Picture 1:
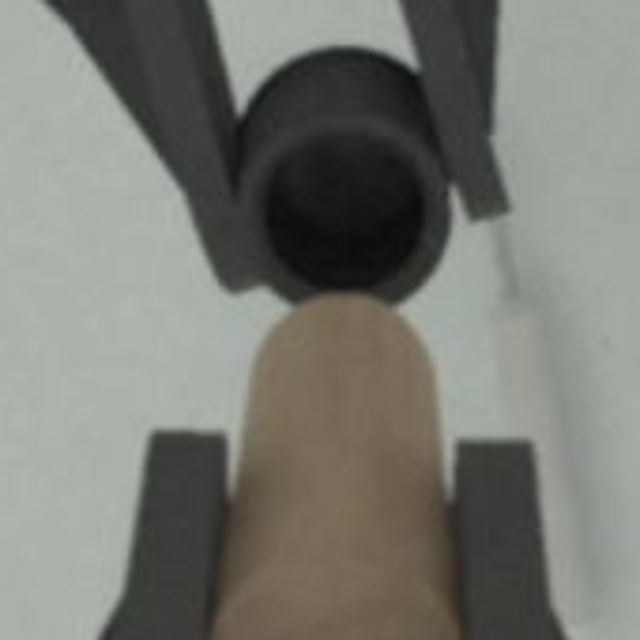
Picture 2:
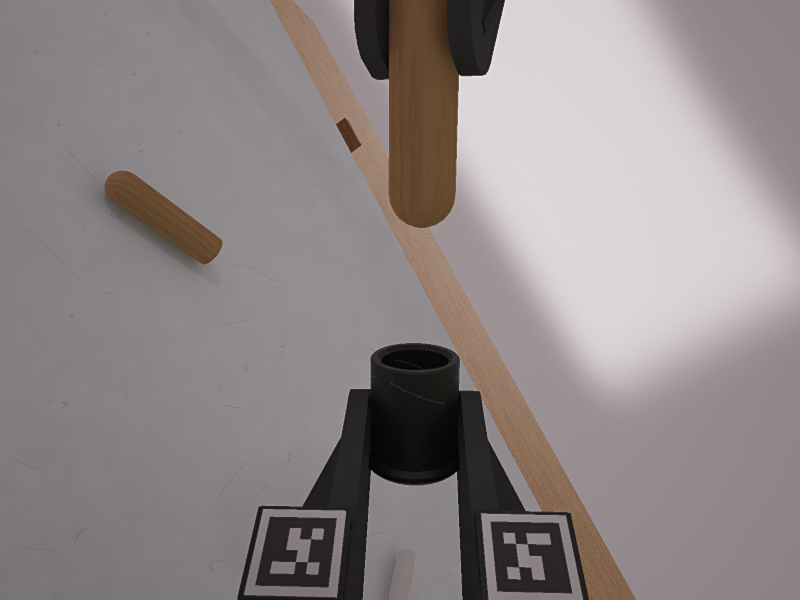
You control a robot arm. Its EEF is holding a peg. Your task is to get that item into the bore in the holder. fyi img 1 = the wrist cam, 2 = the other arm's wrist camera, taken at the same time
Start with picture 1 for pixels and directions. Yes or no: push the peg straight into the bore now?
No. Move the peg 4.1 mm closer to the camera. Then guide it straight in.
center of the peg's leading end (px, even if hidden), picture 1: [343, 359]
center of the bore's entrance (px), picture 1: [344, 217]
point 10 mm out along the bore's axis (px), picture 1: [343, 246]
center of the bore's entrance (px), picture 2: [415, 356]
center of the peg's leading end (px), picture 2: [421, 227]
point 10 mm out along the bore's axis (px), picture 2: [415, 314]
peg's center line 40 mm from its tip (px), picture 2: [424, 35]
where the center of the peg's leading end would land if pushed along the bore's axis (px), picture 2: [420, 350]
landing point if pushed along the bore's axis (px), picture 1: [345, 259]
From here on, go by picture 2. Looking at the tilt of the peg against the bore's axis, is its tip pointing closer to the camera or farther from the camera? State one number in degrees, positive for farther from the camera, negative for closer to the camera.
0
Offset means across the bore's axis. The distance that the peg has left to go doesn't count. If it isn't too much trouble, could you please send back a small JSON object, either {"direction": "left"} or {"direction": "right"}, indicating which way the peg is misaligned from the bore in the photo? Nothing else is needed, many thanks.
{"direction": "right"}
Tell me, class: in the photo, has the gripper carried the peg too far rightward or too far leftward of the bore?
It has carried it too far rightward.
